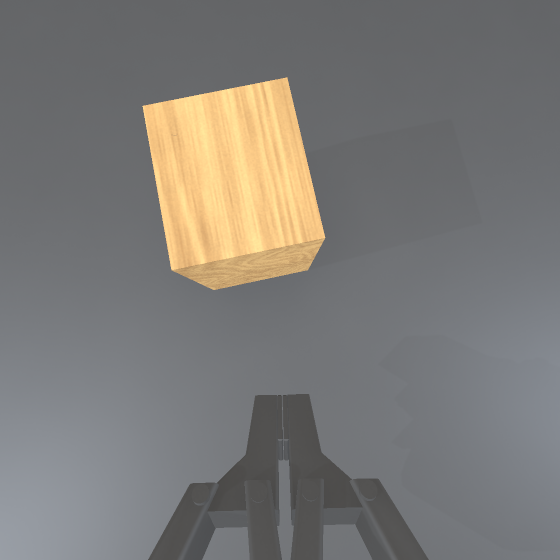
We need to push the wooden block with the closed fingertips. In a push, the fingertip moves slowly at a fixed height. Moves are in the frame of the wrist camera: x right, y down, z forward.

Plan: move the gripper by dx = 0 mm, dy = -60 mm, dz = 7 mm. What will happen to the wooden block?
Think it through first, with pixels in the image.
The push goes from [282, 406] to [283, 237].
In the image, it goes mostly up.
The center of mass is at [242, 205]. Projected to the push's height, it's at [238, 192].
The push's line passes right of the center of mass.
Pushing up, right of the center of mass, turns it counterclockwise.
Answer: It slides, and turns counterclockwise by about 5° (seen from above).
